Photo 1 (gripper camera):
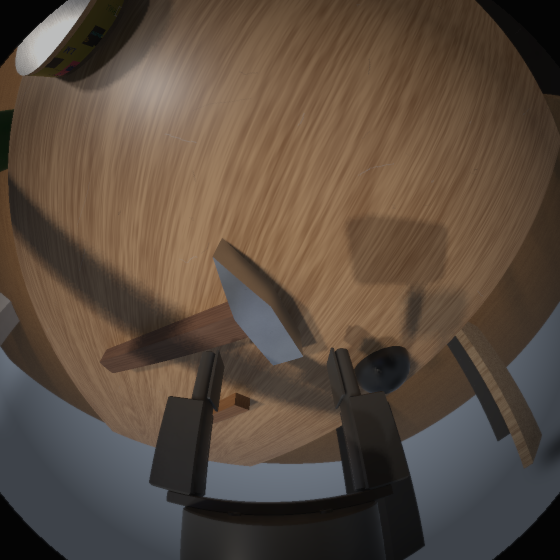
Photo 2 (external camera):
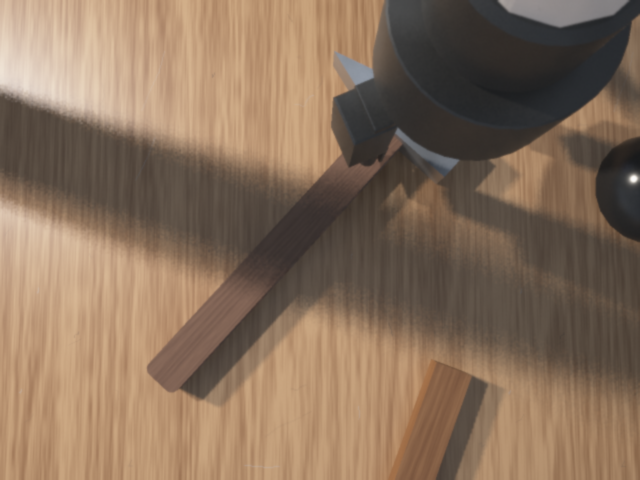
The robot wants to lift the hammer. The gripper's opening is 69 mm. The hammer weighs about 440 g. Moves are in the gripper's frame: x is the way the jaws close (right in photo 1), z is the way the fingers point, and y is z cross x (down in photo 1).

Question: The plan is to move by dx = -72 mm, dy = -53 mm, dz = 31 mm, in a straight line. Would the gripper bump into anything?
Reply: Yes.

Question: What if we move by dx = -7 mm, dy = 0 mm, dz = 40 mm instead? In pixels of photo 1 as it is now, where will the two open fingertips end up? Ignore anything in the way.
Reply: [220, 317] and [309, 315]

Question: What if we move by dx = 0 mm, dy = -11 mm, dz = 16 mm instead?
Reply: [222, 329] and [326, 327]
